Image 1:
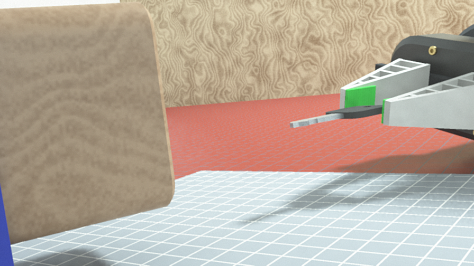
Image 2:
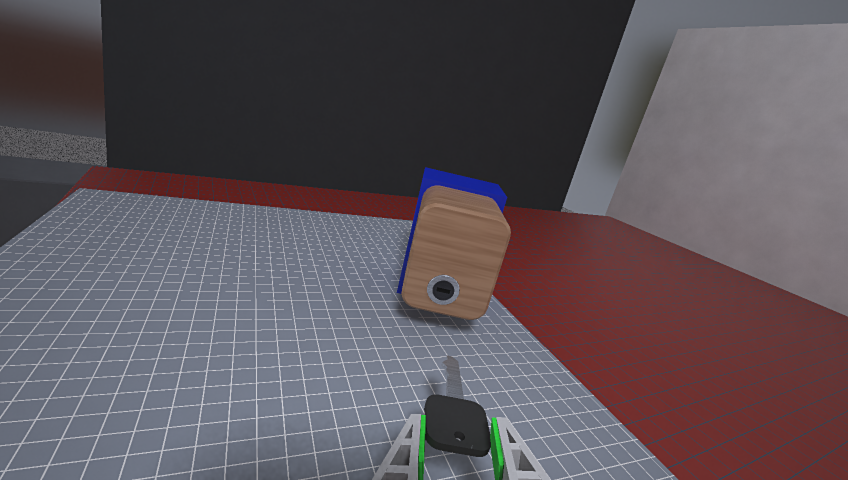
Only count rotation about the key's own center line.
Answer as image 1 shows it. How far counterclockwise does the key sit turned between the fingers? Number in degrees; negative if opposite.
13
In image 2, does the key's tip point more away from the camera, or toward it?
Away
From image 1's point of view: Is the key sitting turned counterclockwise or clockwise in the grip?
Counterclockwise
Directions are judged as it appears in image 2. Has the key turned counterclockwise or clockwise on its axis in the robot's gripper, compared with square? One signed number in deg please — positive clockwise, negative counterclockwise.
13
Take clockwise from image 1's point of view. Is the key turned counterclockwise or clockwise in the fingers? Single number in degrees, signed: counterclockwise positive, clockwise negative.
13
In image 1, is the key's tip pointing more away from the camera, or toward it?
Toward
